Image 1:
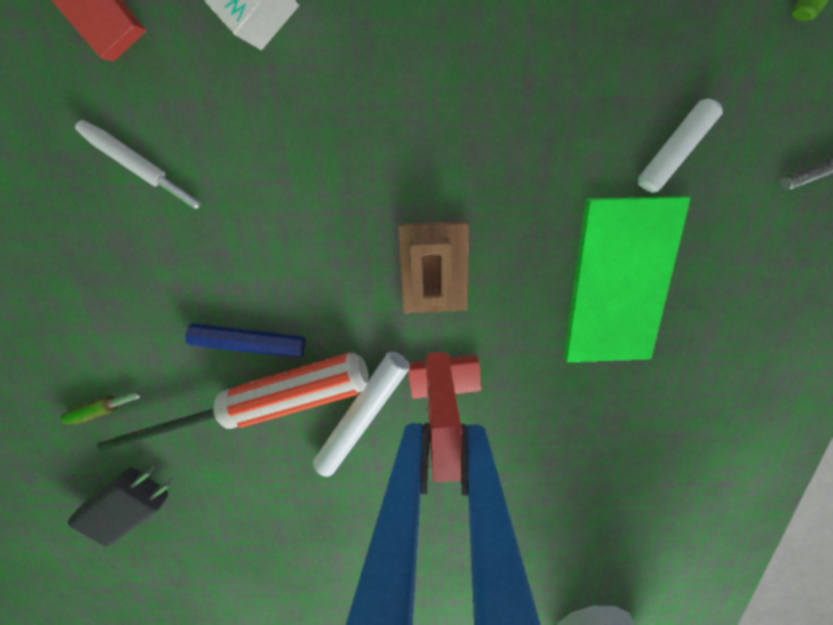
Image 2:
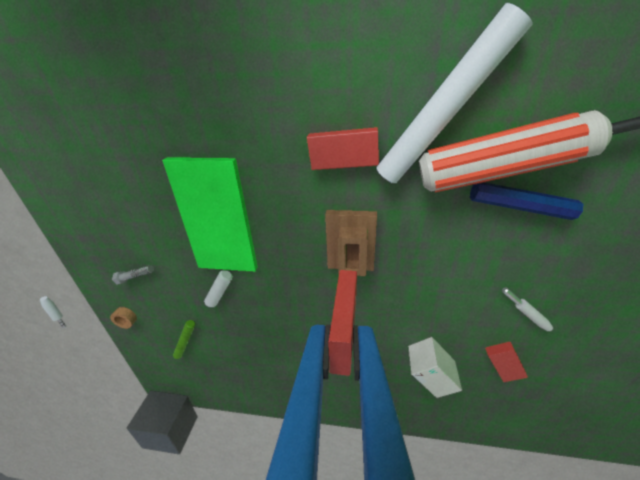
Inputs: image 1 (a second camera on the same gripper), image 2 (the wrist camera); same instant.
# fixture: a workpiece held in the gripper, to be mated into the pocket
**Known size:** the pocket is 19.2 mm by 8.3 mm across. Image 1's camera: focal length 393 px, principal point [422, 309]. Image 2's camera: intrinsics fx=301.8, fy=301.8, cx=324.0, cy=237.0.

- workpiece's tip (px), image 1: [437, 376]
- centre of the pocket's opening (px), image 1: [431, 276]
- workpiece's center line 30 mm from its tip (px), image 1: [444, 436]
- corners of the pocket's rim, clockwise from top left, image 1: [421, 255], [441, 254], [441, 296], [423, 297]
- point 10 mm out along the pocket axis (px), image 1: [433, 284]
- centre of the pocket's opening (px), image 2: [352, 257]
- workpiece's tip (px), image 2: [348, 286]
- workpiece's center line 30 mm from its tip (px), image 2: [341, 342]
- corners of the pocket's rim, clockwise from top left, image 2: [345, 244], [359, 244], [358, 270], [345, 269]
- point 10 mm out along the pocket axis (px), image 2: [351, 267]
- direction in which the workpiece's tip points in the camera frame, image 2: [0.14, -0.55, 0.83]
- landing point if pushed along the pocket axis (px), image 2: [354, 230]
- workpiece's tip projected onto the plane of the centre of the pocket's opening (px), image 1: [430, 317]

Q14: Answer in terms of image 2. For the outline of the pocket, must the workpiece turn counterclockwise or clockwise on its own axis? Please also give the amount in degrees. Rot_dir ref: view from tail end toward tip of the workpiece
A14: counterclockwise, 1°

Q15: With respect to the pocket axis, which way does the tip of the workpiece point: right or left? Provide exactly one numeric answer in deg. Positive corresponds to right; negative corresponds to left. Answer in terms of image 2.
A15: 0

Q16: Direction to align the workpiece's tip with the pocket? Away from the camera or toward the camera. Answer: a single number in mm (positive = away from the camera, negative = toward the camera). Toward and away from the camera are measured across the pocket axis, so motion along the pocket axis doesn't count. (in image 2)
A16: 19.8
